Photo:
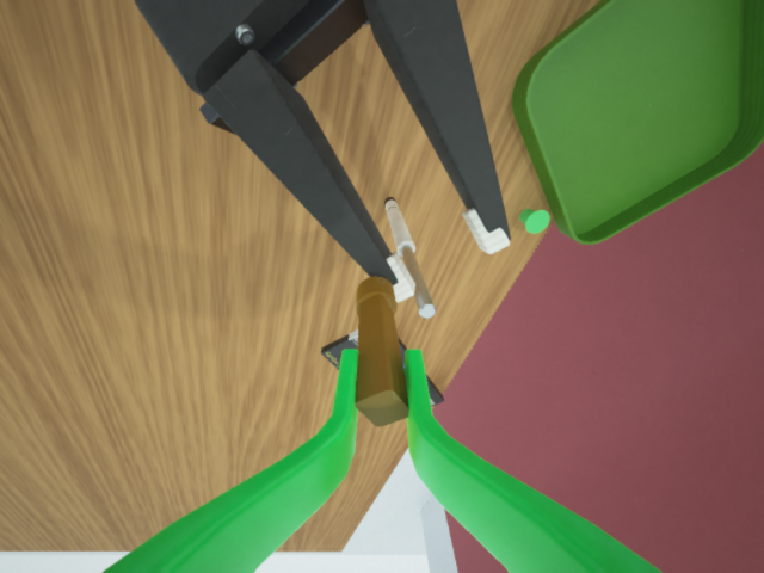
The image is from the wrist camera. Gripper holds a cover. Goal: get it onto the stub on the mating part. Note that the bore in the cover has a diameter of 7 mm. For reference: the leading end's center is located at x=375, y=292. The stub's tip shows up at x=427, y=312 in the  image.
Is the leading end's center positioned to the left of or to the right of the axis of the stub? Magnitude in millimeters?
16.9 mm left

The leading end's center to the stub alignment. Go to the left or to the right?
right

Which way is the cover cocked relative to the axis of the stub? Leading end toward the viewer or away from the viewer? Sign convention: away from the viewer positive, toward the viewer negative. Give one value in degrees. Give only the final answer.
0

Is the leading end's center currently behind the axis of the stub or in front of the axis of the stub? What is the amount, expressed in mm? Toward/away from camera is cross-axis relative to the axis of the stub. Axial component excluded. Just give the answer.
15.2 mm in front
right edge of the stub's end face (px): x=434, y=310
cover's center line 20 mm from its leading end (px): x=378, y=331
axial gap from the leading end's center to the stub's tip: 1.9 mm
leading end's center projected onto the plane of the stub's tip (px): x=375, y=289
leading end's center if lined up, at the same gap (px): x=428, y=315
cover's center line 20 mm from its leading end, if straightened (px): x=378, y=331
